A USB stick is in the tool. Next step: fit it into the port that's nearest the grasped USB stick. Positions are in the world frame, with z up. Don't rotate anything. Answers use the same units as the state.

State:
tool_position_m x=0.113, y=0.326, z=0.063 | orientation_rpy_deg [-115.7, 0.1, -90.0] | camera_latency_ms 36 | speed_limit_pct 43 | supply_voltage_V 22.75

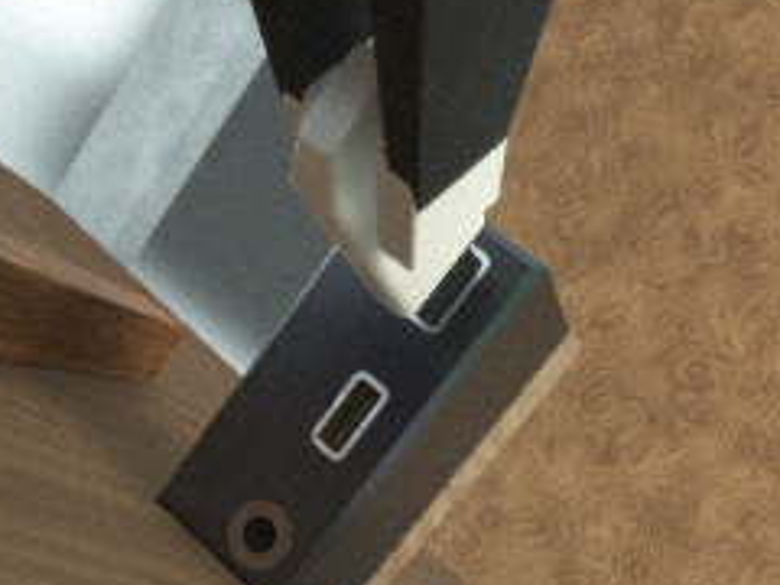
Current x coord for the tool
0.113
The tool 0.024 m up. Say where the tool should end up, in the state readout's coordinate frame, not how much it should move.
x=0.113, y=0.326, z=0.087
